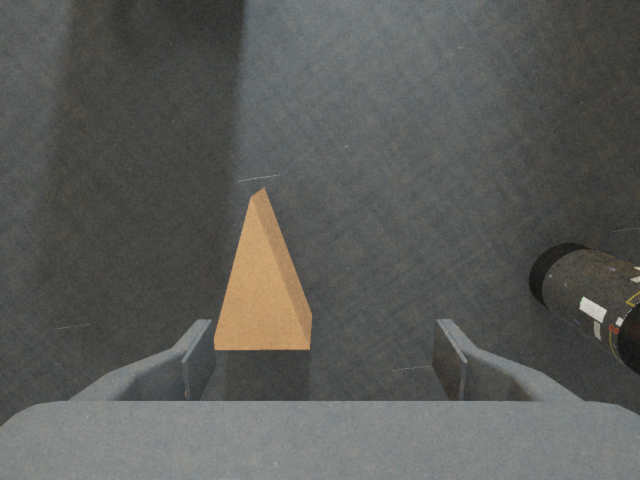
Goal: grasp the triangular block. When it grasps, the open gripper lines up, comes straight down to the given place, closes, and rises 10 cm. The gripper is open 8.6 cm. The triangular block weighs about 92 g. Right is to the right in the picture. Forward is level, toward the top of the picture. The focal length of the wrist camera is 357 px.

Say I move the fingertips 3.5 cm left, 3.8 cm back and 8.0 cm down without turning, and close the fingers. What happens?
It's held firmly, and lifts cleanly.
